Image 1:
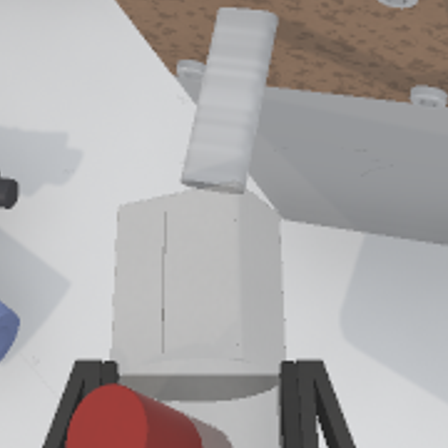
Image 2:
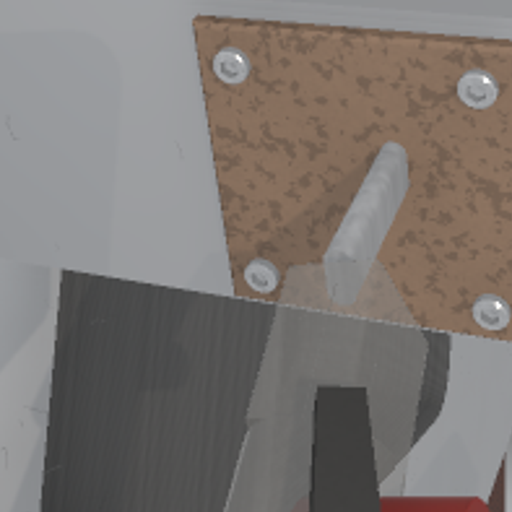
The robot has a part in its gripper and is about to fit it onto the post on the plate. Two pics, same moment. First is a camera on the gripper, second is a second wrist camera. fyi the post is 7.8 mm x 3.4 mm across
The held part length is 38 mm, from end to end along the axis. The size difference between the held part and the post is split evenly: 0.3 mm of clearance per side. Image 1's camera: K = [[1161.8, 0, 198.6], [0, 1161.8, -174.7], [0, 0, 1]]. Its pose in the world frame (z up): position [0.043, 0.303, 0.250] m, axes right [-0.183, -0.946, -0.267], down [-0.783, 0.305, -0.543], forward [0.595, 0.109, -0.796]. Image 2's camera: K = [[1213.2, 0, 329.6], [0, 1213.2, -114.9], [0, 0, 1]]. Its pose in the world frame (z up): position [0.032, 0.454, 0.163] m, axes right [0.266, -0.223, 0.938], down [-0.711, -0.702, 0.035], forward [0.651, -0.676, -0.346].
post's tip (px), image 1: [212, 187]
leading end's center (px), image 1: [199, 209]
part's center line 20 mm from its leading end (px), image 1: [199, 401]
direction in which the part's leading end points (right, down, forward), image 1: [0.00, -0.77, 0.64]
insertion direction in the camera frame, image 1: [0.21, -0.84, 0.50]
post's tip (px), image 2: [339, 278]
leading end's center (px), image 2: [359, 305]
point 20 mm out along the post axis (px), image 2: [273, 409]
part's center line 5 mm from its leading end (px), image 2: [350, 345]
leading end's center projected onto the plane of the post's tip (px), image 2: [369, 284]
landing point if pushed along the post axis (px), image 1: [205, 178]
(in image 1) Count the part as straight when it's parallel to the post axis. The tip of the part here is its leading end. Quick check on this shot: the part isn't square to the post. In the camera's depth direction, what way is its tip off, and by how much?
Away from the camera, 10°
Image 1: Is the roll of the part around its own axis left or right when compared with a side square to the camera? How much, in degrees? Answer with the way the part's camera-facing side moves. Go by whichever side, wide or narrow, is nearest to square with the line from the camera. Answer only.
left, 28°
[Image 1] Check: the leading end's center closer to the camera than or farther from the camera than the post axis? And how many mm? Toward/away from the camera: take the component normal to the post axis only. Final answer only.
closer, 3.4 mm
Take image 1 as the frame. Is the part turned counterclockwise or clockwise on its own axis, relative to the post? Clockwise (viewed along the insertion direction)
counterclockwise
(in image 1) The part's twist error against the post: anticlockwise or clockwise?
The twist error is anticlockwise.
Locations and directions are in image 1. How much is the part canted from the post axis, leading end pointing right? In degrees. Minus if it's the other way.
-12
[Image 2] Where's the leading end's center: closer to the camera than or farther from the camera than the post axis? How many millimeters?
closer, 1.4 mm
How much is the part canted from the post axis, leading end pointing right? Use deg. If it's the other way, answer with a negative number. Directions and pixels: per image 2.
-11
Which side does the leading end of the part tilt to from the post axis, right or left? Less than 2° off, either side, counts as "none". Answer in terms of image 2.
left
